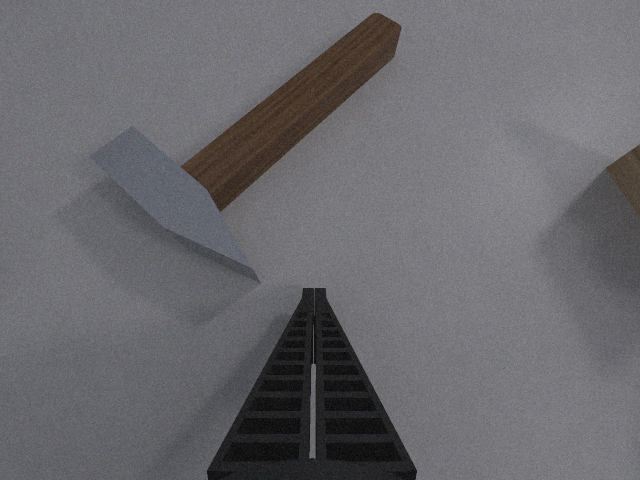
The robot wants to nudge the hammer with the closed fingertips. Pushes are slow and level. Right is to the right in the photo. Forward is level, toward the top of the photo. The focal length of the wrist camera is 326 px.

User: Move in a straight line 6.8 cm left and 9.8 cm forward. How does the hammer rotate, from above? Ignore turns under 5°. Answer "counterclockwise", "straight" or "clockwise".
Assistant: counterclockwise

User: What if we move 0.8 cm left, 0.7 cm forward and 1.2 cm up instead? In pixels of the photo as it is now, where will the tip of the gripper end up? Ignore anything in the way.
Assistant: (297, 282)

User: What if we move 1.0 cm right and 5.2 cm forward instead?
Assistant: (332, 210)
